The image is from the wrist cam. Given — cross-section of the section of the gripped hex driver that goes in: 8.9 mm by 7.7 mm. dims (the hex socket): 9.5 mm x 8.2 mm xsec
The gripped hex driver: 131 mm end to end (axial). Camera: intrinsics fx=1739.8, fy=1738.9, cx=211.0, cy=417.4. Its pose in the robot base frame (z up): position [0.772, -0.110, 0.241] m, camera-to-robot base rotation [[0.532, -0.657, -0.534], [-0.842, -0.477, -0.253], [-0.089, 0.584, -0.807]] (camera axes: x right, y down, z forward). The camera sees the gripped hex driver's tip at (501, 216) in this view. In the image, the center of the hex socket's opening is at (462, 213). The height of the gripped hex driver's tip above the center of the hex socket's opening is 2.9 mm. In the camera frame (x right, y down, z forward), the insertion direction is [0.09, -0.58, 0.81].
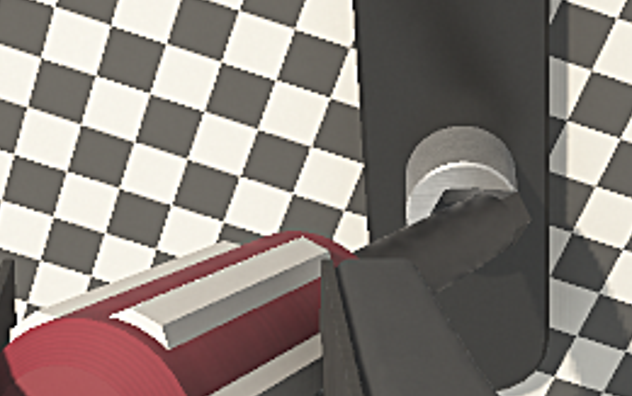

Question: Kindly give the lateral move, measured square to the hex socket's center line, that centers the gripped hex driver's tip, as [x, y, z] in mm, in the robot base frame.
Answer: [-4.0, 3.7, 0.0]

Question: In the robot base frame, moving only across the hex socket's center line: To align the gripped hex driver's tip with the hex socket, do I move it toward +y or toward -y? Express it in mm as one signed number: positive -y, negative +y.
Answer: -4

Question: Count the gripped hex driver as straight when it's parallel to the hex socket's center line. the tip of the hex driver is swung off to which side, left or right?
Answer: right

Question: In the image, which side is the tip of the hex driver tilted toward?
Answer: Right

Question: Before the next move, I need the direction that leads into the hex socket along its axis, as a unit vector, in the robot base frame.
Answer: [0.00, 0.00, -1.00]

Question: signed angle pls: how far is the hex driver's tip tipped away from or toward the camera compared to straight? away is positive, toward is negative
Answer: +22.7°

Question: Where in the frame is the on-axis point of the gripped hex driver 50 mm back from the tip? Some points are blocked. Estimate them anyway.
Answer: (393, 275)

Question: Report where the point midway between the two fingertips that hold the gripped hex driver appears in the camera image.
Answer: (168, 378)

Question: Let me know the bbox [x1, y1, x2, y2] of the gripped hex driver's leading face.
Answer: [476, 192, 526, 241]

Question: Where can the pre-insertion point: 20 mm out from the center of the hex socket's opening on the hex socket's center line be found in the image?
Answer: (466, 286)

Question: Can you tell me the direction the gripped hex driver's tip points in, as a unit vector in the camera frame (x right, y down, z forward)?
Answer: [0.40, -0.24, 0.89]

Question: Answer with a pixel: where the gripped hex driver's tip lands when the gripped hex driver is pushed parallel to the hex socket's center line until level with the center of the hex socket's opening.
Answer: (500, 206)

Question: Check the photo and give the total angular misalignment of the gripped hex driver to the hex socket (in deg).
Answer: 27.3 deg
